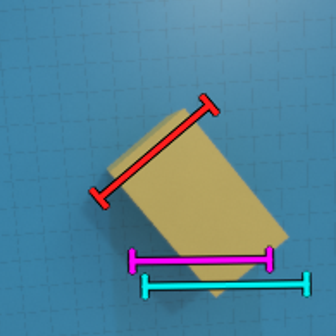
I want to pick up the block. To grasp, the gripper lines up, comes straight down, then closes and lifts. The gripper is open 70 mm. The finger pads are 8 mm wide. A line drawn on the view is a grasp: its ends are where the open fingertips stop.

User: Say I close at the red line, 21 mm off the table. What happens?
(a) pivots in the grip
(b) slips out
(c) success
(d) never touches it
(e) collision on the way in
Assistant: c
